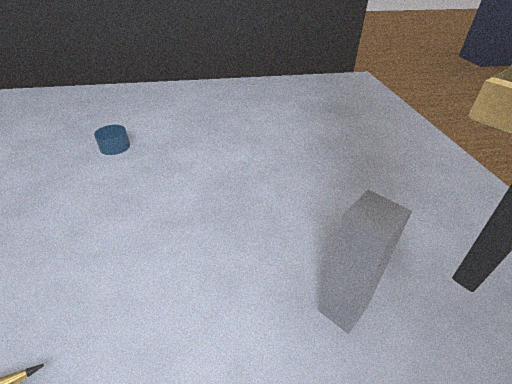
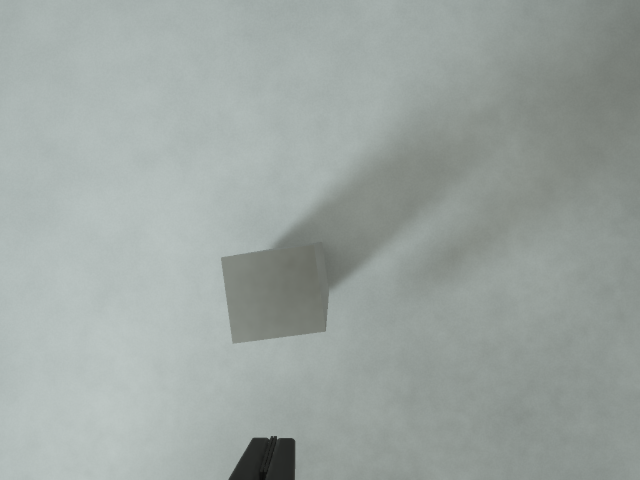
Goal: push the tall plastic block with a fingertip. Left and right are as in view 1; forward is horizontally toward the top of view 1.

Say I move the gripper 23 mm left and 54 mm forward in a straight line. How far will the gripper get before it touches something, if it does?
About 30 mm
